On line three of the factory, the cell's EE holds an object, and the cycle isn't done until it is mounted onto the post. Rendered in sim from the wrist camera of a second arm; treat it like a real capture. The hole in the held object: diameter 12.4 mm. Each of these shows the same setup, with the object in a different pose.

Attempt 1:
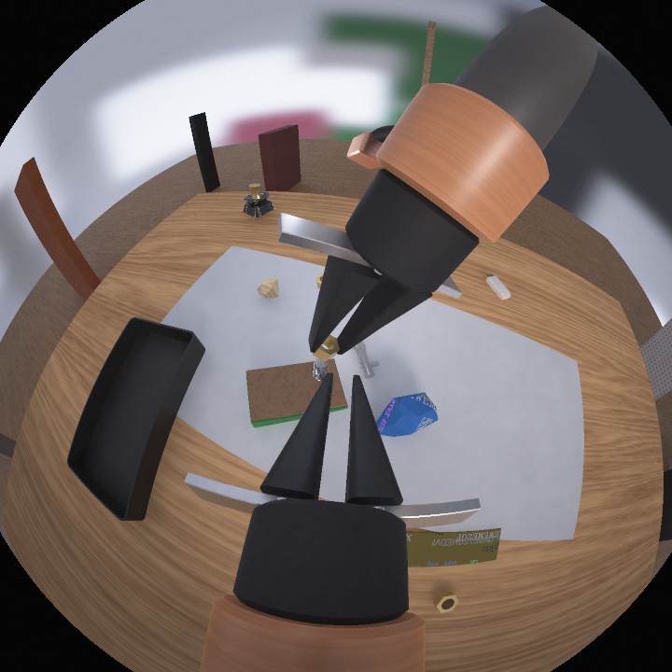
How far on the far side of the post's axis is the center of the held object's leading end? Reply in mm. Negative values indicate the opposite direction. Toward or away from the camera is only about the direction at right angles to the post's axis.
+2.6

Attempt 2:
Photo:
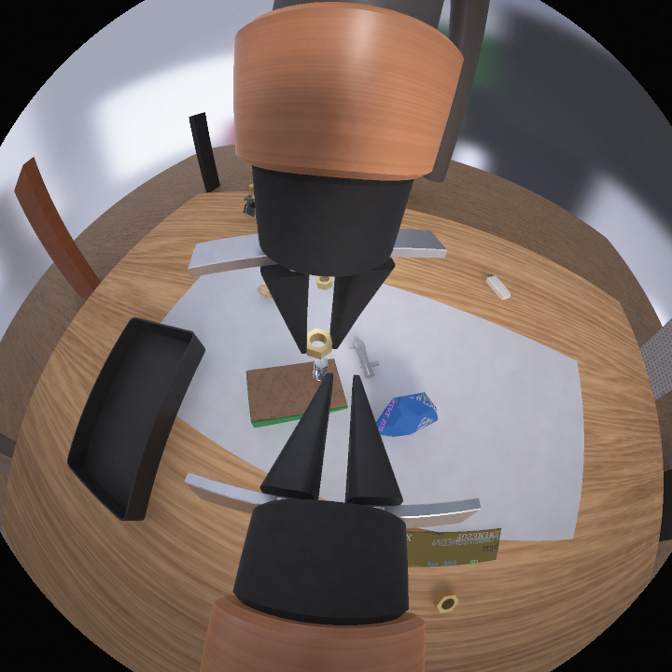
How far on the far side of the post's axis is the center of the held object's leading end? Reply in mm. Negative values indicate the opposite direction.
-1.0
